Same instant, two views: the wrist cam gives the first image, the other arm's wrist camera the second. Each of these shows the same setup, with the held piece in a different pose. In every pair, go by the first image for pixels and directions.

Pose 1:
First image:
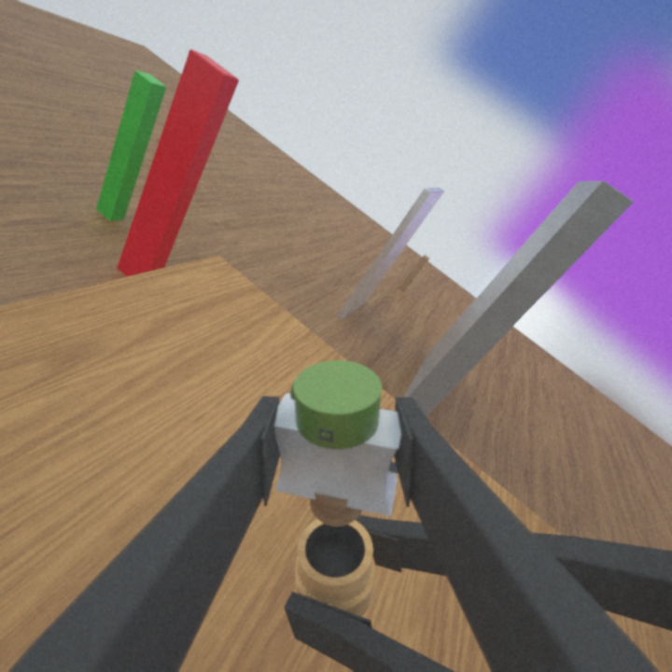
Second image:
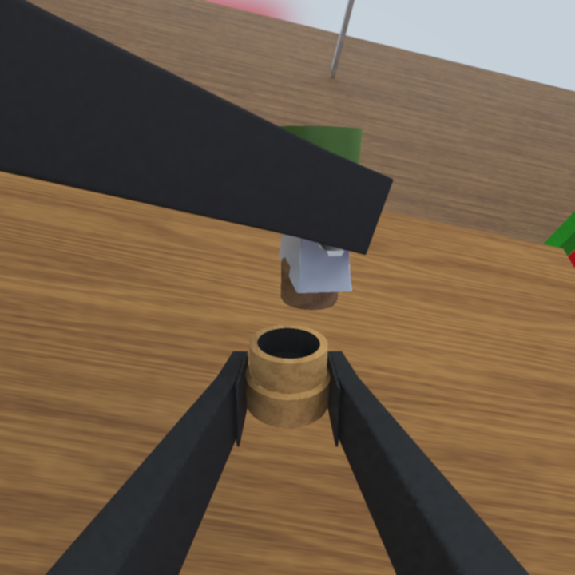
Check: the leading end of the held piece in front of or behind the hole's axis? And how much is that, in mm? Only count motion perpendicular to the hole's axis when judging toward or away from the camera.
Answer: behind, 7 mm
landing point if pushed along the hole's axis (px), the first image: (336, 530)

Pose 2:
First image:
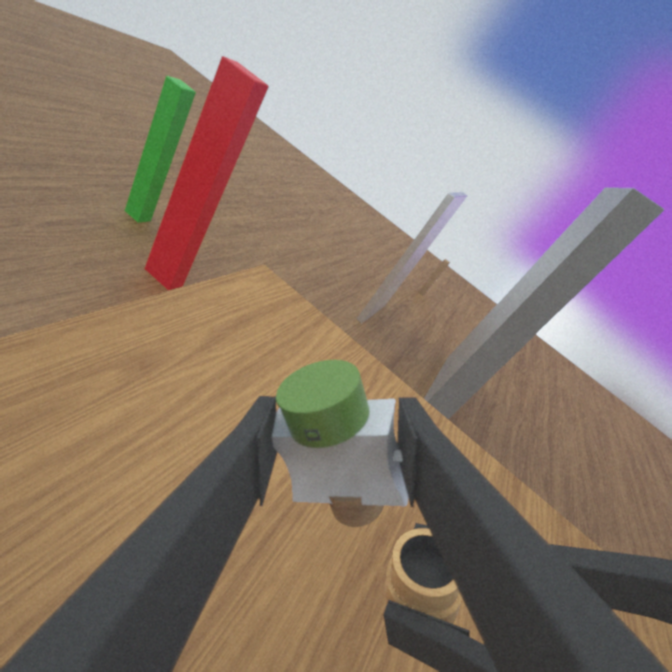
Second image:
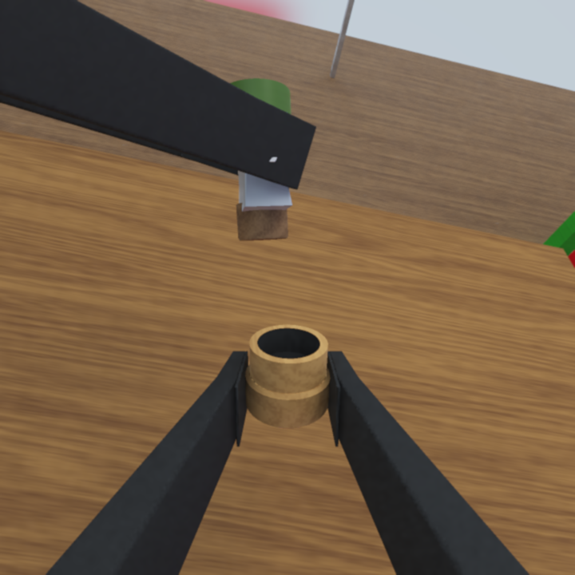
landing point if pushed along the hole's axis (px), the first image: (356, 555)

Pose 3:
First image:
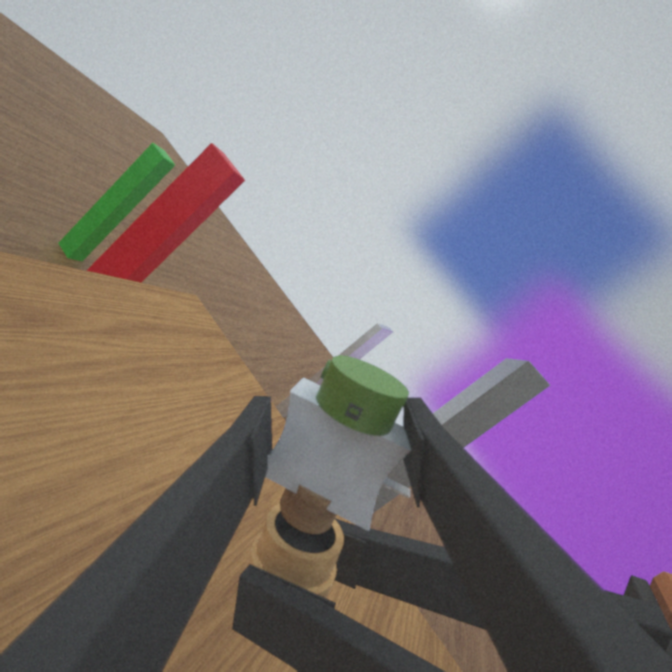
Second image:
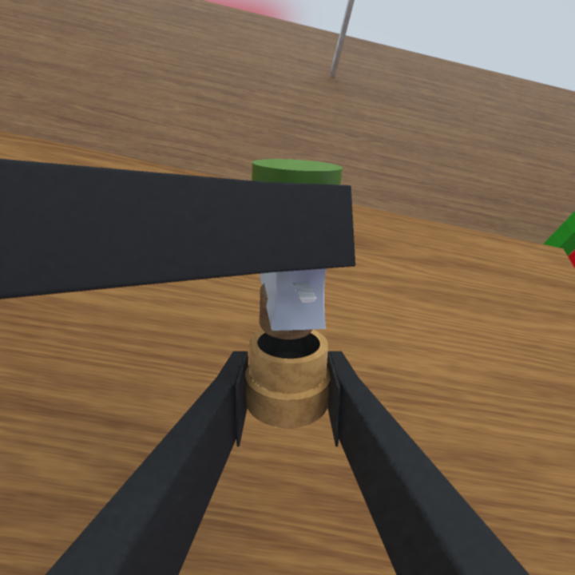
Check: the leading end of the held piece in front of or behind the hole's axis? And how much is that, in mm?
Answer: 0 mm
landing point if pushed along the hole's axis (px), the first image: (300, 527)

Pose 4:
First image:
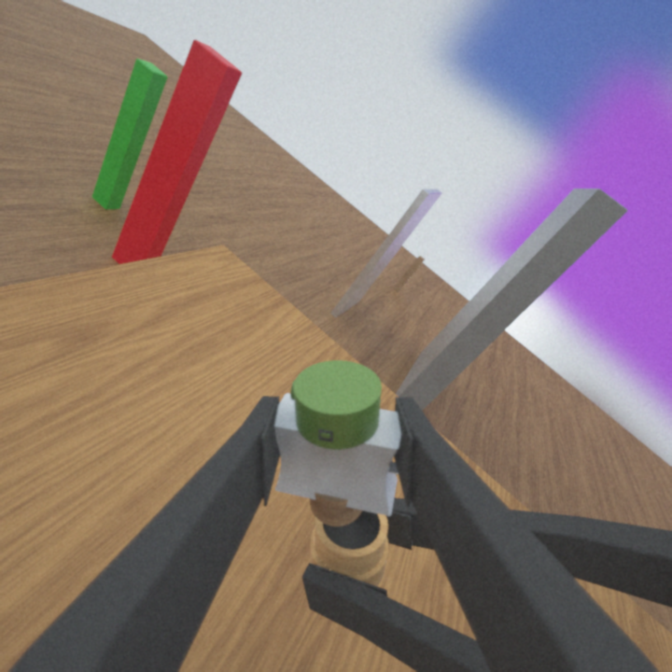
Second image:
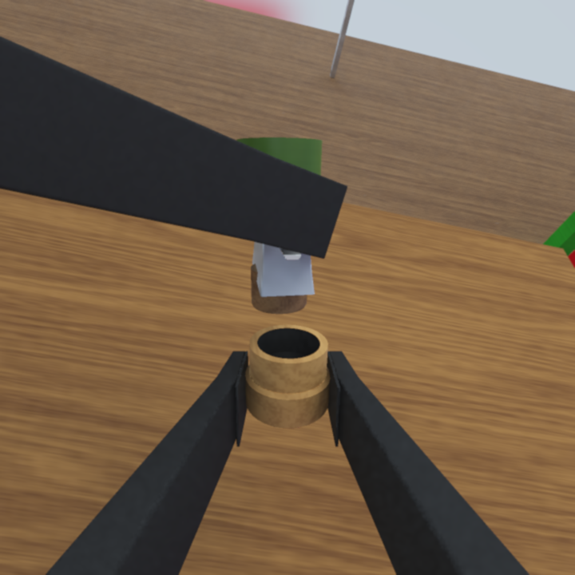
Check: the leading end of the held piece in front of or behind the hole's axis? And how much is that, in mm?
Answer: in front, 2 mm
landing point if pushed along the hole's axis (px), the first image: (335, 525)

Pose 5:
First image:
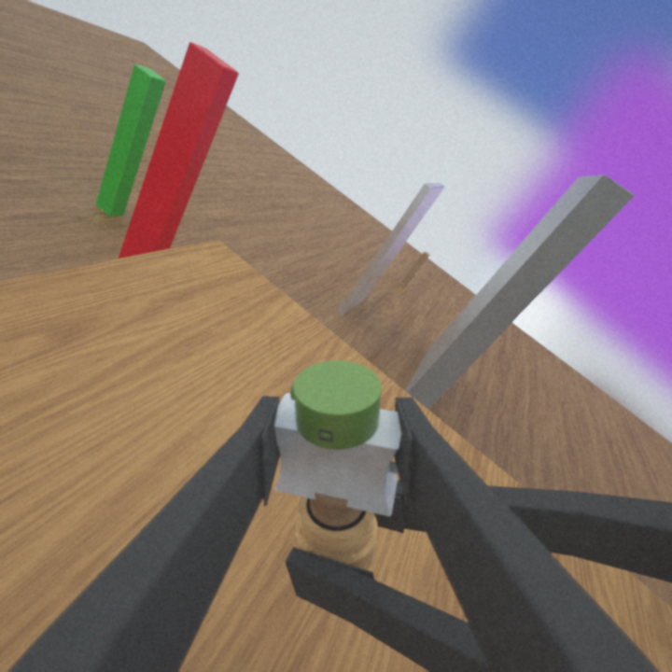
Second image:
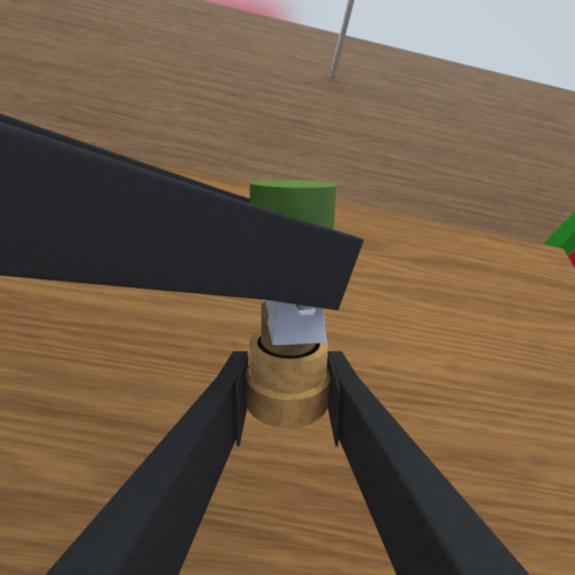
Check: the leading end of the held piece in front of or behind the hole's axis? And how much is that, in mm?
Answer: 0 mm
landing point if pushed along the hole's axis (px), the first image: (336, 503)
